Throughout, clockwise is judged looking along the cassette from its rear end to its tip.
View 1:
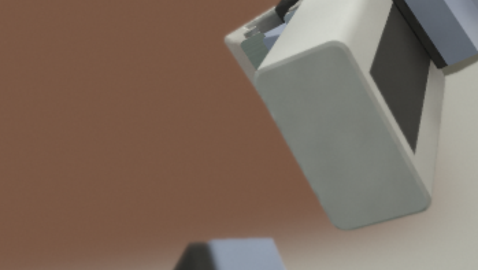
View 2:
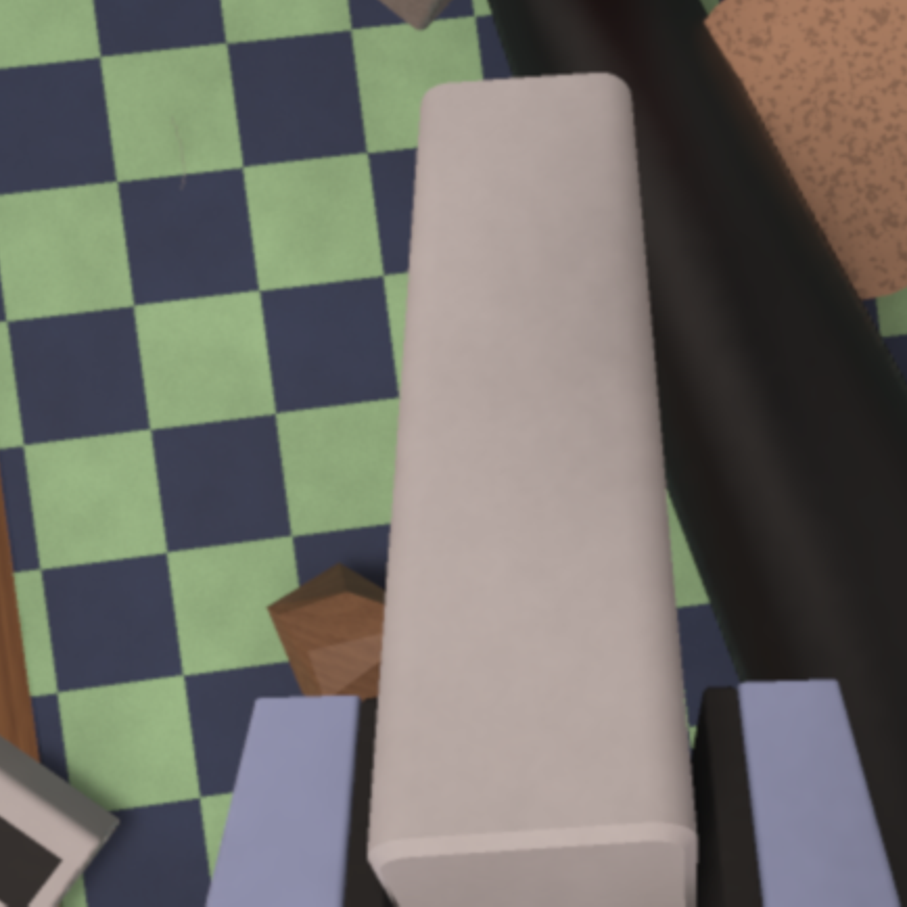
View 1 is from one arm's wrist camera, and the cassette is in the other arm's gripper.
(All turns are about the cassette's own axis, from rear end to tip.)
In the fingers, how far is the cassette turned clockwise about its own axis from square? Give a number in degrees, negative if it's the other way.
-4
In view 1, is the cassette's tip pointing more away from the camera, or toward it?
Toward
